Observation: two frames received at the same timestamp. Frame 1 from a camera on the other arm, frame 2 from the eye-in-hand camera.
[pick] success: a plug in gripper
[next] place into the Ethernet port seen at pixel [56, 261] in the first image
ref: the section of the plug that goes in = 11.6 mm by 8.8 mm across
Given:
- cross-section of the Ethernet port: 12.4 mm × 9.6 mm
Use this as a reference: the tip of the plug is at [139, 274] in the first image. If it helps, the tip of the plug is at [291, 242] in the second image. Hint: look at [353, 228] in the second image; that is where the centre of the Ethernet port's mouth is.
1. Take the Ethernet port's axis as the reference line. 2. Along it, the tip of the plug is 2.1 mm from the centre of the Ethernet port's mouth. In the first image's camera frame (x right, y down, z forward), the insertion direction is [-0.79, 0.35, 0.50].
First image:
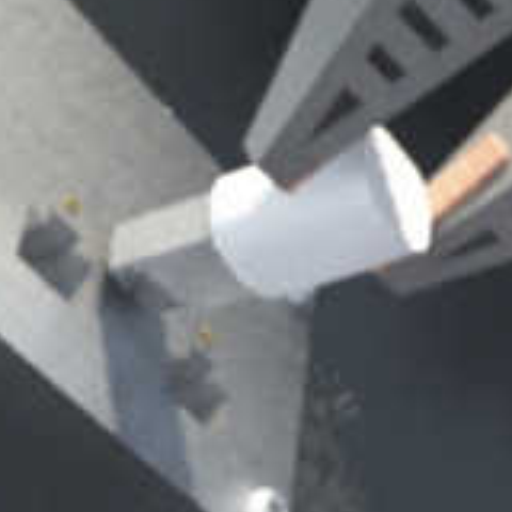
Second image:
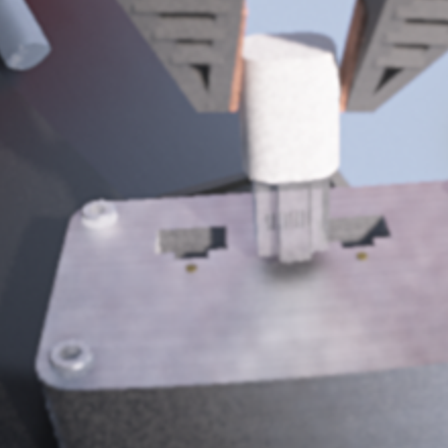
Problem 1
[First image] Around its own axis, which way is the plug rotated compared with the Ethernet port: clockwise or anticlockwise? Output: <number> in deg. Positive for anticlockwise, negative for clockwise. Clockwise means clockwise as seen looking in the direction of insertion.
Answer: 2
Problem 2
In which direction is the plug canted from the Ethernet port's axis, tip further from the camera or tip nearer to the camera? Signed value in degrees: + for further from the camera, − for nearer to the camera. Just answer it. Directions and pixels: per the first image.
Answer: 0
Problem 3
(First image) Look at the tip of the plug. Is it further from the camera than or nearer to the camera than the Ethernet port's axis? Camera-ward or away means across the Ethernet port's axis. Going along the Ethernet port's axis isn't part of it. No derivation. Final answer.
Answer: Further
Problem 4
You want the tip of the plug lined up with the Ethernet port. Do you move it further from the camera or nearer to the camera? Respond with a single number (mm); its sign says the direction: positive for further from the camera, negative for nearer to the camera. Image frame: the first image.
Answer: -12.2
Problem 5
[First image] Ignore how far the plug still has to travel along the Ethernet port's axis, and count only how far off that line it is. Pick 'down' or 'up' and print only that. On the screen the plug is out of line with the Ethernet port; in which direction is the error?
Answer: down
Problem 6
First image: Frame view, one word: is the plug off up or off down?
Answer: down
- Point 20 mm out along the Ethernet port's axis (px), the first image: [202, 212]
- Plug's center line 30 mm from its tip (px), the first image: [359, 201]
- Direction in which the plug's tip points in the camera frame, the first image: [-0.79, 0.35, 0.50]
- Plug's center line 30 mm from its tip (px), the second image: [287, 75]
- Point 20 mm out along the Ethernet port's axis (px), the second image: [356, 126]
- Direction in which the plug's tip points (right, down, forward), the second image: [0.04, 0.88, 0.47]
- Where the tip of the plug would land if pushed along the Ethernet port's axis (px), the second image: [291, 252]
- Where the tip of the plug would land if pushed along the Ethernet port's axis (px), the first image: [125, 279]
